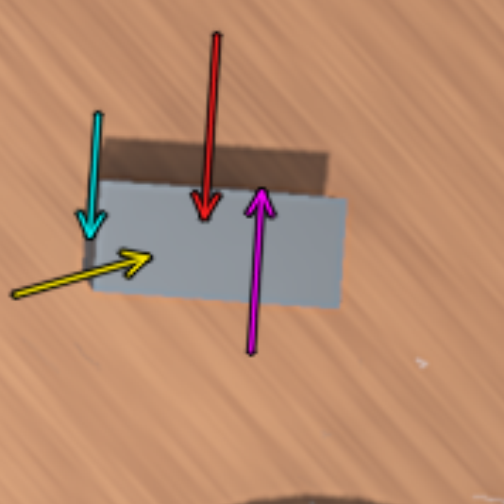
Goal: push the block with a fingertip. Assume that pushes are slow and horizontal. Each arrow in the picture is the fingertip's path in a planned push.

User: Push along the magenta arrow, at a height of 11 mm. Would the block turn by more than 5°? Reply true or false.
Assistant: true

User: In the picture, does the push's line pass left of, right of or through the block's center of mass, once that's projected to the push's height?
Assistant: Right of it

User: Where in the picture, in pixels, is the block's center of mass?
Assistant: (205, 239)

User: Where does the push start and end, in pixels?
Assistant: From (251, 351) to (261, 191)
